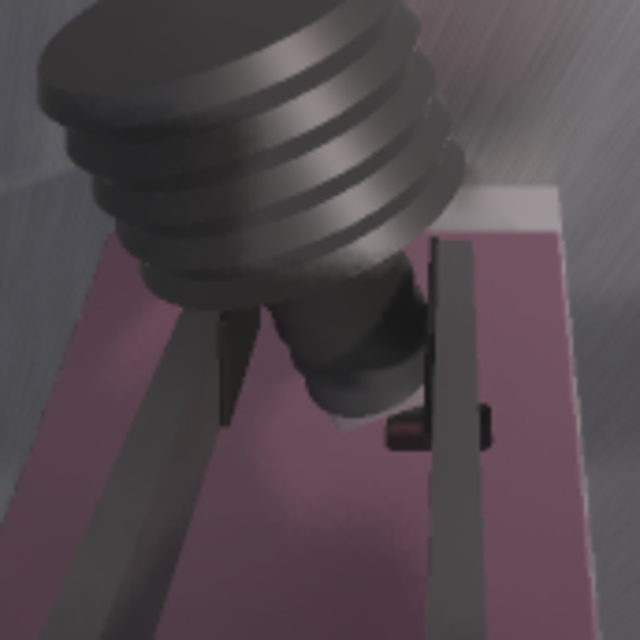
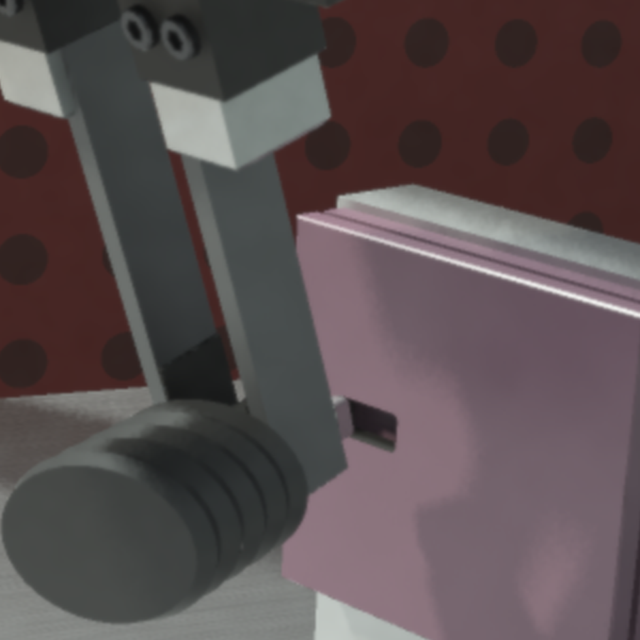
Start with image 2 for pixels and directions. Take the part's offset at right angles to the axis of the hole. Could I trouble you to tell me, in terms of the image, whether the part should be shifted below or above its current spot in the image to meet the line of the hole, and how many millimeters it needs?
Below, 3.5 mm
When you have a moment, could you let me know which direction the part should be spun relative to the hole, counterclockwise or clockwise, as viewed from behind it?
Clockwise
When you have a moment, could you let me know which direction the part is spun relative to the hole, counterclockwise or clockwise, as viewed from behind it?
Counterclockwise
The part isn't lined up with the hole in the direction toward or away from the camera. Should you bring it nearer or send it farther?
Farther
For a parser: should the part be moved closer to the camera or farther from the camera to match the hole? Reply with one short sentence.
It should be moved farther from the camera.
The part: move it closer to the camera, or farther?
Farther
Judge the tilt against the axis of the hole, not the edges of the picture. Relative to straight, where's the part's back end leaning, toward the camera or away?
It's leaning toward the camera.
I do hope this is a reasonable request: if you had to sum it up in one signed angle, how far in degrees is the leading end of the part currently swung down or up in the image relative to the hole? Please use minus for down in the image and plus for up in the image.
+10°
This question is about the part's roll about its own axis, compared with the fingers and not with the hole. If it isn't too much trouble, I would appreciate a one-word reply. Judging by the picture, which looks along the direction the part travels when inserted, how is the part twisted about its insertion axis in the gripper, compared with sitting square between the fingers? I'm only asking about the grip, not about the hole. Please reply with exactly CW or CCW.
CCW
